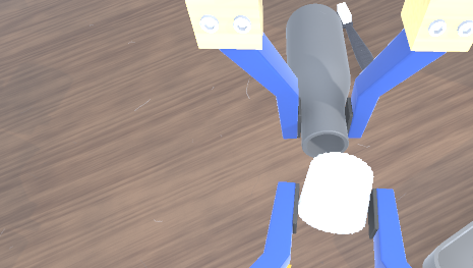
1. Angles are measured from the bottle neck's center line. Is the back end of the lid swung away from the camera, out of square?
No
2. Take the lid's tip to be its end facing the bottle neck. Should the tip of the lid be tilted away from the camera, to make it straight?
No
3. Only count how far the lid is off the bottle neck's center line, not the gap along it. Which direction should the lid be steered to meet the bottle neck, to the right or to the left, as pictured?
It should be steered to the left.
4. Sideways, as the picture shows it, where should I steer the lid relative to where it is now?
Further left
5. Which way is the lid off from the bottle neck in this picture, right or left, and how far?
Right, 4.8 mm
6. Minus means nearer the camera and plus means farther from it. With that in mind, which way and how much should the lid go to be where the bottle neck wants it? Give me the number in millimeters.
-2.1 mm
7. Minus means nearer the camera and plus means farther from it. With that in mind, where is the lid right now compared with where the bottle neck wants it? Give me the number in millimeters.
+2.1 mm
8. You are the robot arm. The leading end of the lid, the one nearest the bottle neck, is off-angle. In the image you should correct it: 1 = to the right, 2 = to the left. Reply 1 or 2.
2
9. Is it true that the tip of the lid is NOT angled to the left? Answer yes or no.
yes
